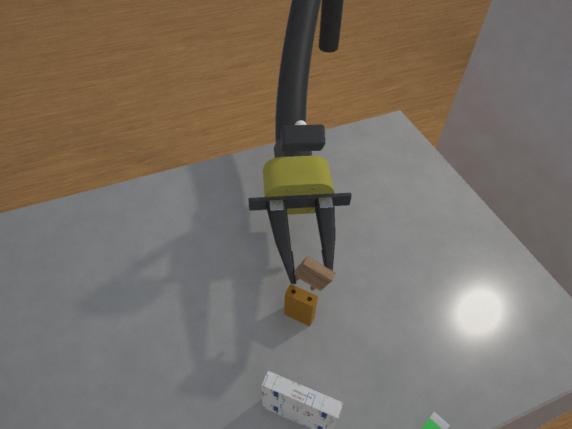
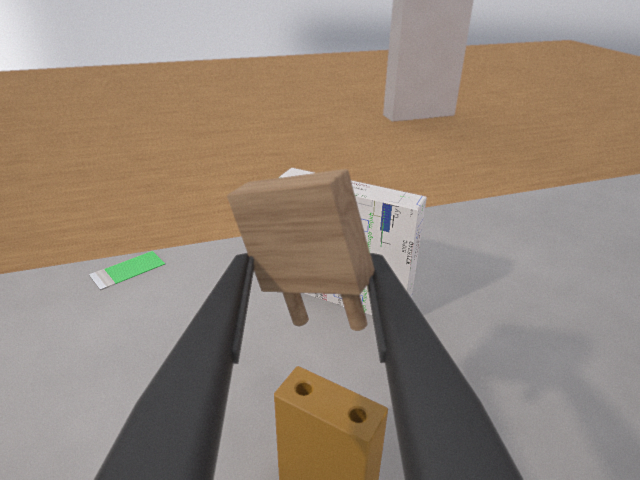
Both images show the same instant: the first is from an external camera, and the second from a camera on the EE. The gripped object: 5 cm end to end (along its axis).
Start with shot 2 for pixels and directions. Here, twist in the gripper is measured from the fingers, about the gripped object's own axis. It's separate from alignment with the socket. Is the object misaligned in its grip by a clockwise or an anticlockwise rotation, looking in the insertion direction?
Clockwise

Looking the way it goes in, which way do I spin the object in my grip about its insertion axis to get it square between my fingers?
Counterclockwise

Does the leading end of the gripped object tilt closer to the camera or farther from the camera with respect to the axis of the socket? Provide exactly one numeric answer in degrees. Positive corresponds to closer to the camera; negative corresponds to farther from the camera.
10

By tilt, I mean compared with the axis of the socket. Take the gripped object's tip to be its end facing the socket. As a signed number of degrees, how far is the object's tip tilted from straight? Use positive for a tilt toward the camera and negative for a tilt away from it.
+10°

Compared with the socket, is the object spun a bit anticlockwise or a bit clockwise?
anticlockwise

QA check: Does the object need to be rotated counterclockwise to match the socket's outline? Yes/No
No

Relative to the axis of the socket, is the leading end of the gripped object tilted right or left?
right

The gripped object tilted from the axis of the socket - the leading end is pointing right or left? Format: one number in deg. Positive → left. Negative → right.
-17

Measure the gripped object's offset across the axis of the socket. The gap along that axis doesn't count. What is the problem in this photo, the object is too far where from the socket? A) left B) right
A

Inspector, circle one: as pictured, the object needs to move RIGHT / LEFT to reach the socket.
Right

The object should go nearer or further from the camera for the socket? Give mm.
Nearer, 3.3 mm.

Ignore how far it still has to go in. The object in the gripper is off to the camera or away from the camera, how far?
Away from the camera, 3.3 mm.
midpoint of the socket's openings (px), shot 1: (301, 295)
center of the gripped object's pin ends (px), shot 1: (304, 283)
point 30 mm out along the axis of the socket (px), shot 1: (302, 282)
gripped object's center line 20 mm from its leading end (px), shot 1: (310, 277)
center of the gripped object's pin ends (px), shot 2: (329, 324)
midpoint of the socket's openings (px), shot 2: (330, 400)
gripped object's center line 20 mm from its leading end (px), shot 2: (312, 271)
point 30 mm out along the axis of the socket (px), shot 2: (332, 339)
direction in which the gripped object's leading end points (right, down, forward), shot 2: [0.27, 0.89, 0.36]
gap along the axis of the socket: 33.5 mm
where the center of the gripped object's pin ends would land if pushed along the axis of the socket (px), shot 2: (327, 393)
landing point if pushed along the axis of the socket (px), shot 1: (302, 297)

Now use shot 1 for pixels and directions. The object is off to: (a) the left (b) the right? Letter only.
b

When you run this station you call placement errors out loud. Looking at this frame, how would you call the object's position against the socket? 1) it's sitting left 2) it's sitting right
2
